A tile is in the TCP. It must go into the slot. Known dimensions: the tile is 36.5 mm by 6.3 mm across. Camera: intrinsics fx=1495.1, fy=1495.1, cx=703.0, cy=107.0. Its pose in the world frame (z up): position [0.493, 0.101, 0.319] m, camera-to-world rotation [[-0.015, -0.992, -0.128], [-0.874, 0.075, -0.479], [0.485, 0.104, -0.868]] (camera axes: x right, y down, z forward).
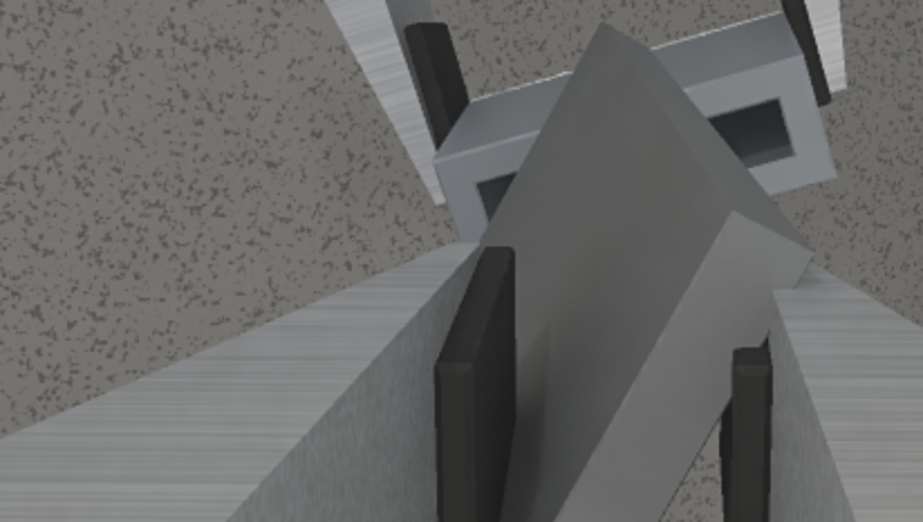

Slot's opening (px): (635, 170)
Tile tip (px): (549, 169)
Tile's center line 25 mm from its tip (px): (565, 228)
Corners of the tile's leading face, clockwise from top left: (600, 21), (648, 46), (498, 313), (451, 290)
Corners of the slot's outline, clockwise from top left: (475, 184), (778, 98), (794, 156), (494, 241)
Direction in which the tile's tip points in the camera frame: [-0.17, -0.20, 0.97]
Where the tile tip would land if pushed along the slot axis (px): (550, 164)
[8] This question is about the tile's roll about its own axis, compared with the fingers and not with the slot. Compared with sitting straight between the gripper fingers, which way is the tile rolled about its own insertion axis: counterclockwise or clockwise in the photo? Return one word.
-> clockwise
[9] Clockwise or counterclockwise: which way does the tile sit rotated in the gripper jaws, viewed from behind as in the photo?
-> Clockwise
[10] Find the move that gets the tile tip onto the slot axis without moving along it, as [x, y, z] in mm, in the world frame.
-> [-0.9, -8.9, 4.7]
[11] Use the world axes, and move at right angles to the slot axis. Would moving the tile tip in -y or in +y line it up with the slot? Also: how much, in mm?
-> 8.9 mm -y
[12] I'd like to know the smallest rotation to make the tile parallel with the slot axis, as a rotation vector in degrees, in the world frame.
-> [-9, -1, -1]
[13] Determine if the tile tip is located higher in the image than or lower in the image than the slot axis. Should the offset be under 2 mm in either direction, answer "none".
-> none
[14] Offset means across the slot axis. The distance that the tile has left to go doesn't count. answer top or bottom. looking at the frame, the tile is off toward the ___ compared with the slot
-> top
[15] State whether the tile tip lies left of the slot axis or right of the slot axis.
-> Left
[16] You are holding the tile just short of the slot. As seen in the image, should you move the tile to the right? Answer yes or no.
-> Yes
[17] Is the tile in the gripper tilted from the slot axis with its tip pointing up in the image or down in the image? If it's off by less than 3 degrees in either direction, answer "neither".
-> neither
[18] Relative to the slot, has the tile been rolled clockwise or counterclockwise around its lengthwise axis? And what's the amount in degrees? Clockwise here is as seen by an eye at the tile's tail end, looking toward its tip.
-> 44 degrees counterclockwise
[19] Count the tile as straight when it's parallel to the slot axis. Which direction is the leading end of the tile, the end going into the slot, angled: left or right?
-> left
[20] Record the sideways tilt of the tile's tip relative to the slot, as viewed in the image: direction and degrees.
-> Left, 9°
